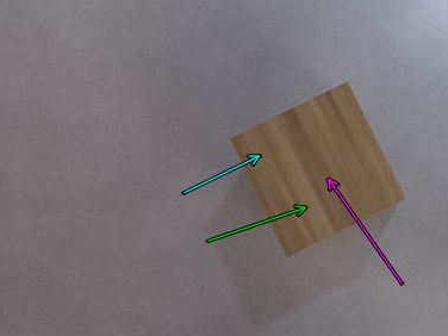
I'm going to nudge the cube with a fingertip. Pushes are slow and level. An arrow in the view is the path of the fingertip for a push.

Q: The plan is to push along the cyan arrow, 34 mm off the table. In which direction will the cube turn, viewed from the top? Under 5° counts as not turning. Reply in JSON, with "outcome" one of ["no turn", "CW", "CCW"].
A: {"outcome": "CW"}
